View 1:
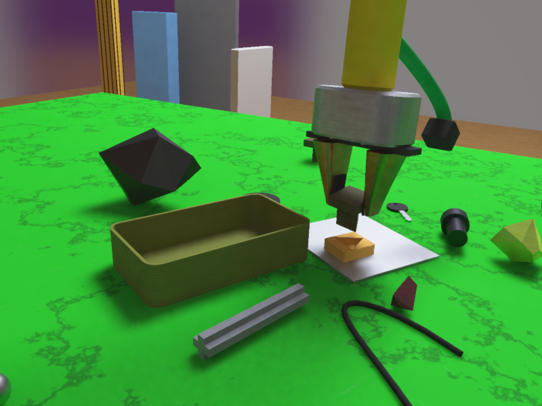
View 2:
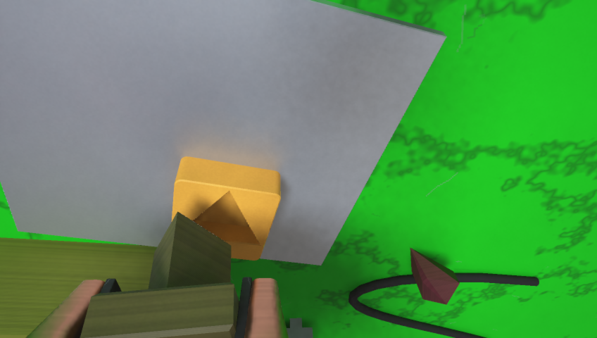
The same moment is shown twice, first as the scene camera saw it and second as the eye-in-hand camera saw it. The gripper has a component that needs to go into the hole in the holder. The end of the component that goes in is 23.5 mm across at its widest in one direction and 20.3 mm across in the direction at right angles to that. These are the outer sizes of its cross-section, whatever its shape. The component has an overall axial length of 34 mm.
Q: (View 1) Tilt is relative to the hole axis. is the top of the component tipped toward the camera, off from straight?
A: yes

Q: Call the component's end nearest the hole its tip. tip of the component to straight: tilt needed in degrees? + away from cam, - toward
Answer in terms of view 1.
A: -7°

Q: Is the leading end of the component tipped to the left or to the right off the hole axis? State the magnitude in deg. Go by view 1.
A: 1° right

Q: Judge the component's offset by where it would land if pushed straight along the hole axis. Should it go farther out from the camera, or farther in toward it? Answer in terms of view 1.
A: Farther in toward the camera, 12 mm.

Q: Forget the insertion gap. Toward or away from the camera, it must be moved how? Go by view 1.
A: Toward the camera

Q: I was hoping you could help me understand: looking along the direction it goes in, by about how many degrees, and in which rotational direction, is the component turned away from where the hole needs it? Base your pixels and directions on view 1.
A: 16° counterclockwise

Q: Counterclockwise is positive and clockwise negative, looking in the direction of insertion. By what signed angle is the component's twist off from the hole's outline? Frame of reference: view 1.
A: +16°
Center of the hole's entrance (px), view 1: [349, 241]
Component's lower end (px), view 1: [349, 226]
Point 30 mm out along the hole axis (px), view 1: [352, 212]
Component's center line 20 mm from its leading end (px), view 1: [351, 208]
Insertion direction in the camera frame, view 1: [-0.04, 0.93, 0.36]
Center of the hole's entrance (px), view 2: [221, 225]
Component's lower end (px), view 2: [188, 233]
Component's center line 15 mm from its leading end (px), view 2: [183, 281]
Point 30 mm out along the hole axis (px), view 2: [211, 310]
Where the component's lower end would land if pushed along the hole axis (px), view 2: [194, 208]
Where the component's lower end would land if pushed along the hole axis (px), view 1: [348, 235]

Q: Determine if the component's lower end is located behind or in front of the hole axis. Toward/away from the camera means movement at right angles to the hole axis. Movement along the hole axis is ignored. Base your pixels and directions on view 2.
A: In front

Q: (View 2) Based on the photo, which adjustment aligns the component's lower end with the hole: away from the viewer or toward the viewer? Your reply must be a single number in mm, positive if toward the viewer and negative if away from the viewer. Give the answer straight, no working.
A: -7
